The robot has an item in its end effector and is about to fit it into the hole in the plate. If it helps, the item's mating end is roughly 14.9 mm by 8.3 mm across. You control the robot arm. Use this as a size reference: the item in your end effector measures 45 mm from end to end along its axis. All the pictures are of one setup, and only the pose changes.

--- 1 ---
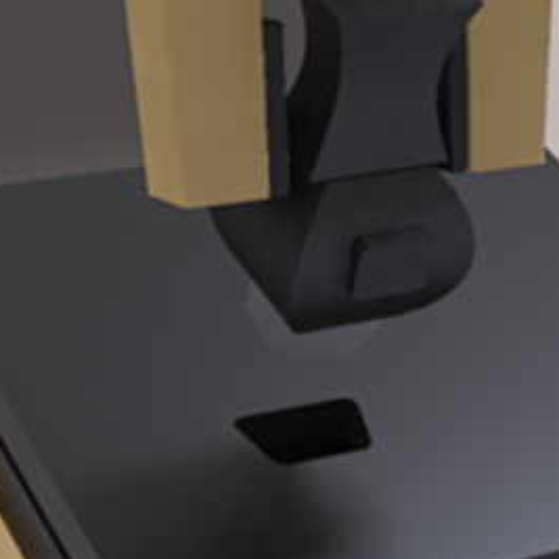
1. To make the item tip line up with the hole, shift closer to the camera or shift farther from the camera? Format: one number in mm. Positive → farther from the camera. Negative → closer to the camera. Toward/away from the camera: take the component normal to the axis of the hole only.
-2
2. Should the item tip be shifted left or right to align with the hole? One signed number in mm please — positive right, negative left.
1
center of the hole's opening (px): (309, 432)

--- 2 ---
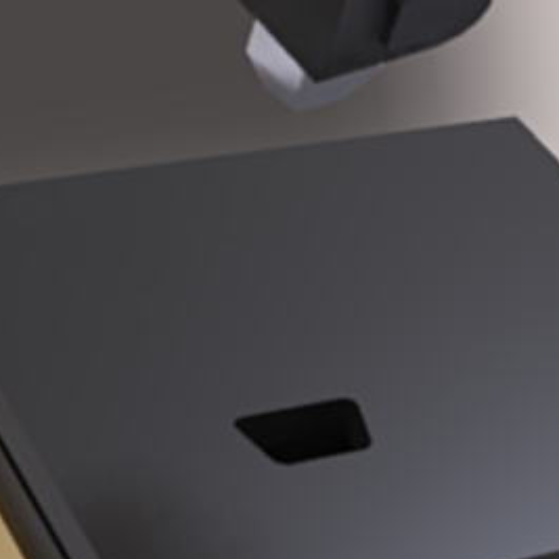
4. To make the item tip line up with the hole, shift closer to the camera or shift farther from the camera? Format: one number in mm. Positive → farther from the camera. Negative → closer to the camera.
-11
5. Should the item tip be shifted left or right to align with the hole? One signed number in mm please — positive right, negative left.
7
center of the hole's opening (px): (309, 432)
